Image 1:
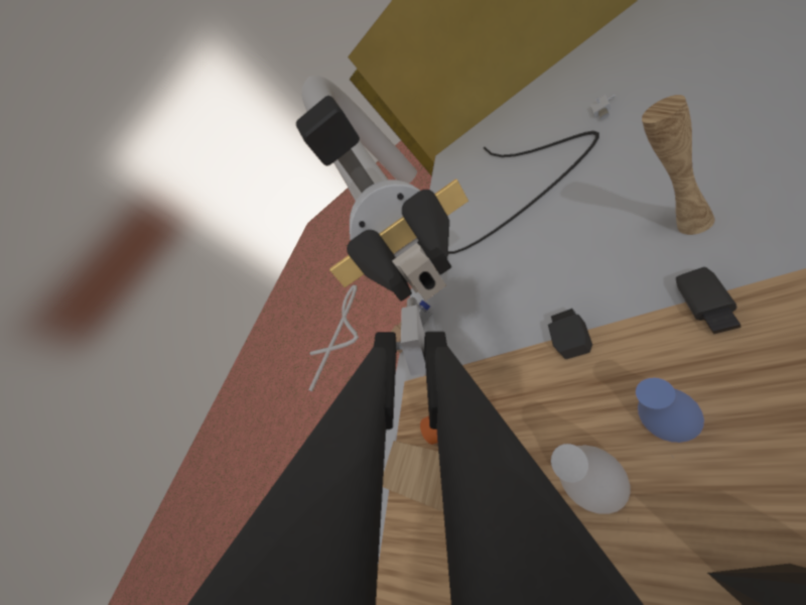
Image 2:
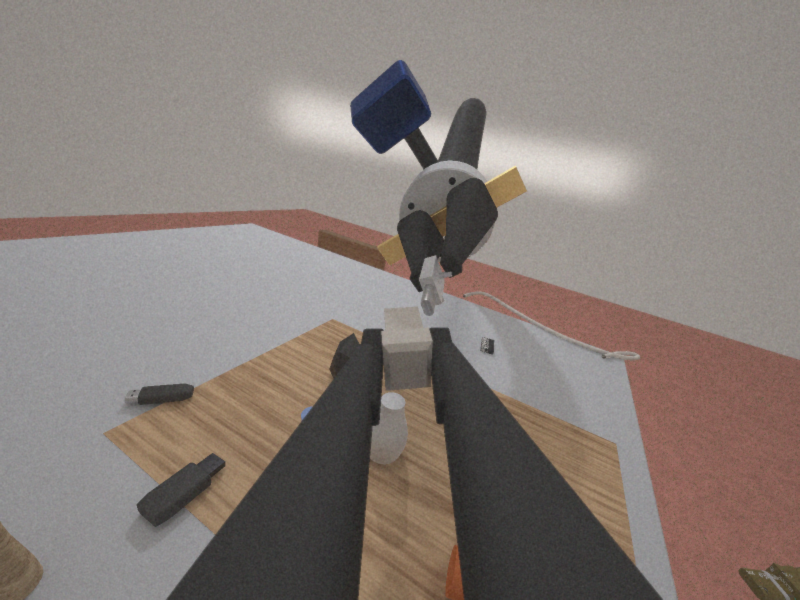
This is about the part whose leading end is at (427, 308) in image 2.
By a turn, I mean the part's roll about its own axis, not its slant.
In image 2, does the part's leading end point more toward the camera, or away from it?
toward
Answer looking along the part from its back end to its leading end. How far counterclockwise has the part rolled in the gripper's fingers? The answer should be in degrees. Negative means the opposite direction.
13
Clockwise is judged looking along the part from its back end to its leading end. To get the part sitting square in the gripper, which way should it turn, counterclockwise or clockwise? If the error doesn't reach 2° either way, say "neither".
clockwise
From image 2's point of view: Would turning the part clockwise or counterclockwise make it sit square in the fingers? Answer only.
counterclockwise
